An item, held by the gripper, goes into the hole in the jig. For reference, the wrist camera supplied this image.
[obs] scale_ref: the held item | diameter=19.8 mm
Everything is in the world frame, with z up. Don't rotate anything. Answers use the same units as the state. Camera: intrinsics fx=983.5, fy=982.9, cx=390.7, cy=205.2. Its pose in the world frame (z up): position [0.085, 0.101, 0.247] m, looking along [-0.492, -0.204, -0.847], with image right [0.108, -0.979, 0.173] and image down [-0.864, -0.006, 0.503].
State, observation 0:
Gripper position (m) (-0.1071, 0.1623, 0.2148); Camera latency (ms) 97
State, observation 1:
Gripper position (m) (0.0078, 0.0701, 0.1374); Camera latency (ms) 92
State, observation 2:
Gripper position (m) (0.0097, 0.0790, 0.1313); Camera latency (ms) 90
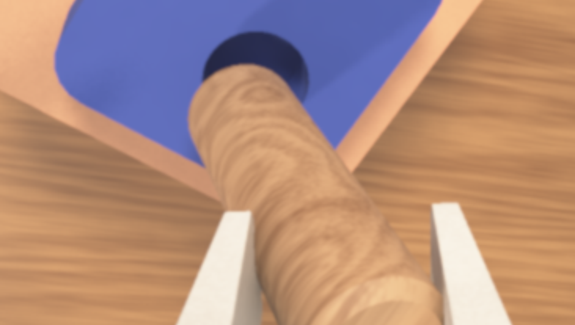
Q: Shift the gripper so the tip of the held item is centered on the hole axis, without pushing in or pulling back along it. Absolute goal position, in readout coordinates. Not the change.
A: (0.0126, 0.0758, 0.1313)
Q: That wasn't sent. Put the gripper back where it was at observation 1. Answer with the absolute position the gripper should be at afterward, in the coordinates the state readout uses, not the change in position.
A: (0.0078, 0.0701, 0.1374)
